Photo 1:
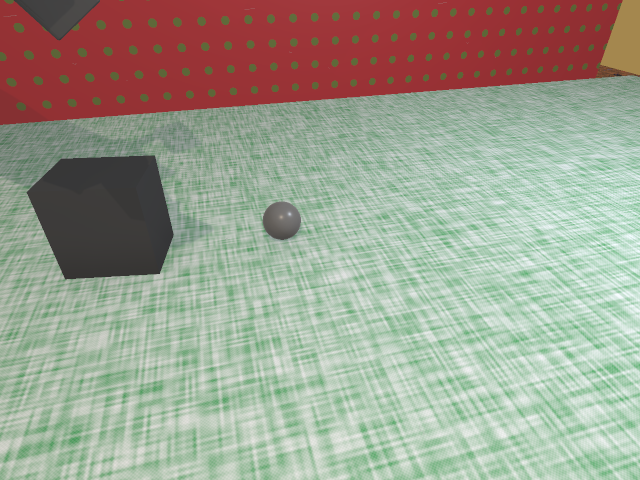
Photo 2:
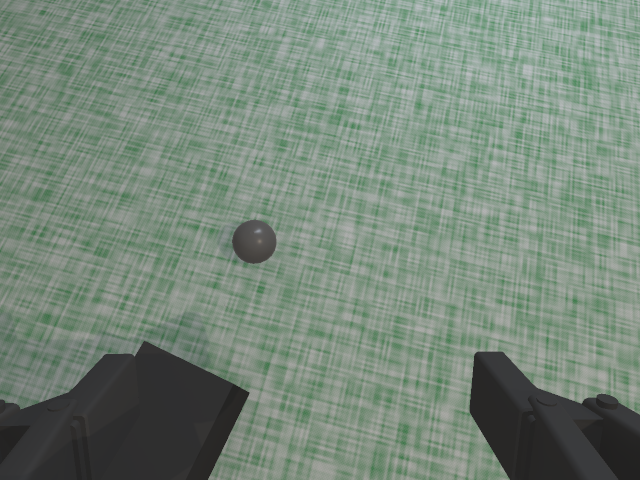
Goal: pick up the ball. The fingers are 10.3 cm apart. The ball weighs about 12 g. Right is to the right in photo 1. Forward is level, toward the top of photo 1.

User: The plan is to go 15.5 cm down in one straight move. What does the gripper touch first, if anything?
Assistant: The box
